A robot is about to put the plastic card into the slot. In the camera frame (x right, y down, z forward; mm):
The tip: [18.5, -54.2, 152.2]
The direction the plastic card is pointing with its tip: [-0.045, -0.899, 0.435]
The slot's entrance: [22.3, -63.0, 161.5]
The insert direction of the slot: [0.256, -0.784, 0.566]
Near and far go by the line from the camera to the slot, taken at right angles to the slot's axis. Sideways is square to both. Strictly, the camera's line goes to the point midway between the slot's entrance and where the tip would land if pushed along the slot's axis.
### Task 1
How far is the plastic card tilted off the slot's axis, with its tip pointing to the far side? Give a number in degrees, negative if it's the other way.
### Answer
-7
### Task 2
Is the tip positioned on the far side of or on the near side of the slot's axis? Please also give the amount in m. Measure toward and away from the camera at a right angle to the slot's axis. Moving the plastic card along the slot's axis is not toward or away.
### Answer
Near side, 0.0022 m
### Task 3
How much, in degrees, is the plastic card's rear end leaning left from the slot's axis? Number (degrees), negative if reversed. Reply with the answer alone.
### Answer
-19
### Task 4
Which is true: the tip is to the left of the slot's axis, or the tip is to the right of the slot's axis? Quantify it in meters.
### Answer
Left, 0.0009 m
